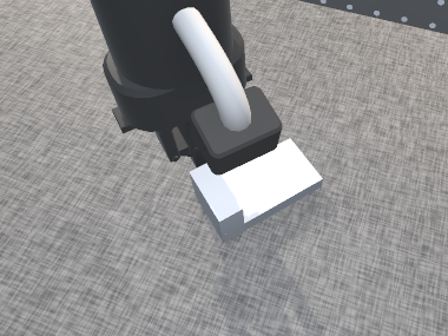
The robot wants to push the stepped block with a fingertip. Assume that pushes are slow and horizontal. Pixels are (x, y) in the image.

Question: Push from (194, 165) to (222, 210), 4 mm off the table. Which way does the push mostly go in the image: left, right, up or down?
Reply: down

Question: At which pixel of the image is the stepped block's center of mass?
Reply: (248, 190)

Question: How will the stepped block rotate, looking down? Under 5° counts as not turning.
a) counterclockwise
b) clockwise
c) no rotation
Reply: a
